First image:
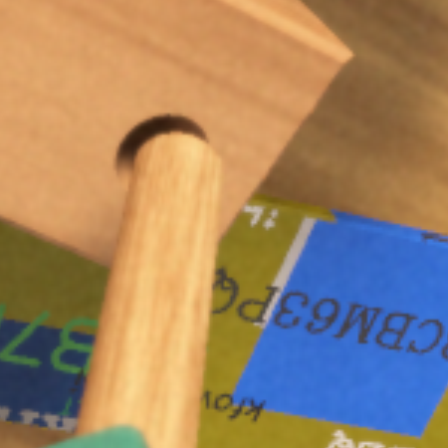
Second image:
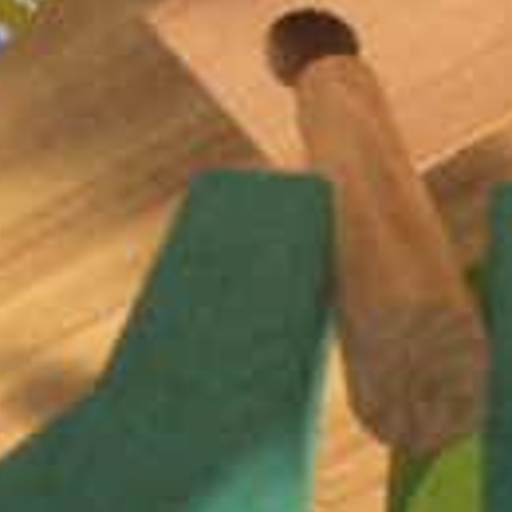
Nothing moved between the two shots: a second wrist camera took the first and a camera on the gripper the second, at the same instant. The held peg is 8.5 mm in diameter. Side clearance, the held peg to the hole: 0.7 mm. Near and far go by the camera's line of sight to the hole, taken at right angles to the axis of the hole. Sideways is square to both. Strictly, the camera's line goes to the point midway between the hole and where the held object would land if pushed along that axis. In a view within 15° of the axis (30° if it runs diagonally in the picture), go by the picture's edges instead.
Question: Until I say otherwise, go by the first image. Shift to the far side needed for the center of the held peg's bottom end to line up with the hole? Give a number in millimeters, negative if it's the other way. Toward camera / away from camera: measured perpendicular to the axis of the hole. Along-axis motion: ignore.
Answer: 3
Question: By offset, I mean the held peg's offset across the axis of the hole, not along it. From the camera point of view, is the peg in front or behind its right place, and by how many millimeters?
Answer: In front, 3 mm
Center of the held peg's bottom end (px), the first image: (178, 172)
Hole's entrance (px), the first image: (162, 157)
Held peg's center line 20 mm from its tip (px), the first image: (158, 296)
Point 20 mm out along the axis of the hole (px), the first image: (230, 269)
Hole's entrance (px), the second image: (311, 52)
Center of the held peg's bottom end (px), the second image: (338, 99)
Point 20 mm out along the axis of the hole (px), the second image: (291, 169)
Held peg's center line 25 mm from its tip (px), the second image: (357, 161)
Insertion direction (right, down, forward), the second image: [0.04, -0.40, 0.91]
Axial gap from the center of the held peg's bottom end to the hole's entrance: 8 mm
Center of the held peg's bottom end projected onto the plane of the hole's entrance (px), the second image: (345, 53)
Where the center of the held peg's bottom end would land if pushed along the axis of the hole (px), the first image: (152, 131)
